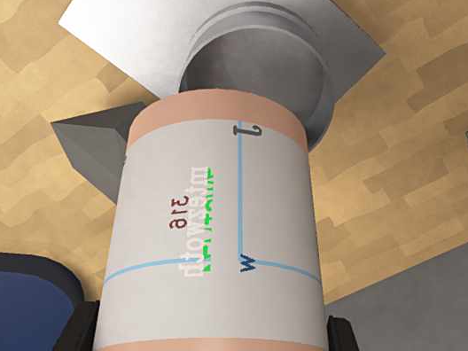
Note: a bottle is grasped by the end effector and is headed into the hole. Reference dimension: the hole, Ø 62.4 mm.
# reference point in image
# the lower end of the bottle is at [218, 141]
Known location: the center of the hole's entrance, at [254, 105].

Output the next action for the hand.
Tilt the bottle's rear end 4° left and 28° towards the camera, pivoting on its leading end. Shift the bottle 12.3 mm right and 2.1 mm towards the camera. Then push it straight in.

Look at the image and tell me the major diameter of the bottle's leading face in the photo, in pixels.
163 px

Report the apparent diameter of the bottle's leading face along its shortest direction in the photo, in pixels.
91 px

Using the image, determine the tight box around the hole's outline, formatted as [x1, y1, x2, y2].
[178, 28, 331, 170]

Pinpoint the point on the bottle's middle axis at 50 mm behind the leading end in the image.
[214, 288]

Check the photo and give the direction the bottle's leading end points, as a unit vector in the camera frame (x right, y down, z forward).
[-0.01, -0.83, 0.55]

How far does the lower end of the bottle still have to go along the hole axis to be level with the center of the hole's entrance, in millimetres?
29.4 mm

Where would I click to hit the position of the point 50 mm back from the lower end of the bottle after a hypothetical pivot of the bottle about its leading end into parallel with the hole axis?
[203, 237]

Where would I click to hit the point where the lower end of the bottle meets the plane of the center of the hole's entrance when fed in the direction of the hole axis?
[224, 107]

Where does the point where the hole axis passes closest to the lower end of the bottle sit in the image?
[254, 138]
